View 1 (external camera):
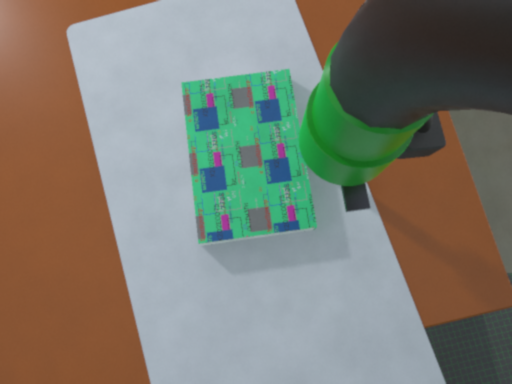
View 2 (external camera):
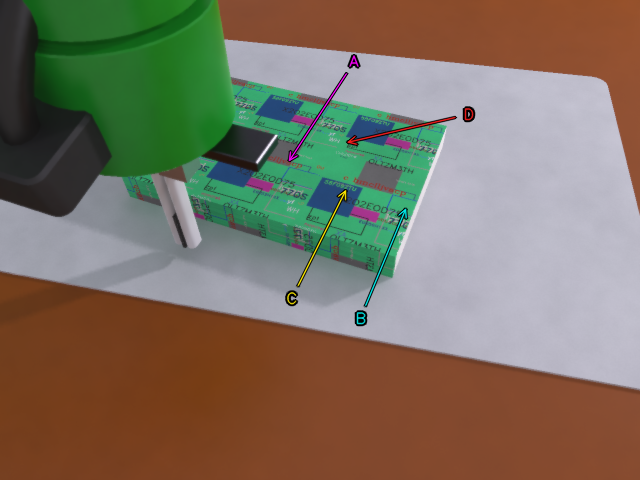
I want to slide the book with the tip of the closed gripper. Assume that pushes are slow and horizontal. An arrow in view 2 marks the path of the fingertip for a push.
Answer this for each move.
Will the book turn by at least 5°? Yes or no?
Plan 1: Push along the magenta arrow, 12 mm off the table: No
